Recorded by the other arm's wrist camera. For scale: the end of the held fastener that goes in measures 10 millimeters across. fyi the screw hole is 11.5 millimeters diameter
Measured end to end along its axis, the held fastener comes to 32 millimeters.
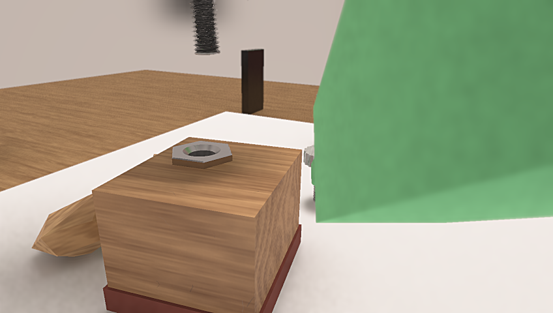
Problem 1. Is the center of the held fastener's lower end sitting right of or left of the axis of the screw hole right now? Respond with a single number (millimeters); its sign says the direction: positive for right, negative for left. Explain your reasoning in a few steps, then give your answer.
Tip at (207, 53), screw hole at (201, 150)
Gap along the axis ≈ 38.6 mm
Pushed straight in, it lands at (211, 150)
Its miss has a component of 9.9 px right
Scale that way ≈ 2.46 px/mm
Offset = 9.9 / 2.46 = 4.0 mm
Answer: 4.0
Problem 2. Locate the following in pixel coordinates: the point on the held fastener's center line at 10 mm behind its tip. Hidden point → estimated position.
(205, 25)
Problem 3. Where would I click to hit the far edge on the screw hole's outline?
(201, 145)
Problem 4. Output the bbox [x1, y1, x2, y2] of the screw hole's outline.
[187, 145, 215, 154]
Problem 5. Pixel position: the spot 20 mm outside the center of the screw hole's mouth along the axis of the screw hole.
(199, 102)
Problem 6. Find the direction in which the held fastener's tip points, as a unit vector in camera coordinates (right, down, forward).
[0.02, 0.93, 0.36]
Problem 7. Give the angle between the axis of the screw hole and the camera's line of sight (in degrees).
71
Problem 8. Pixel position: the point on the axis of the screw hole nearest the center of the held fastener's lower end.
(196, 53)
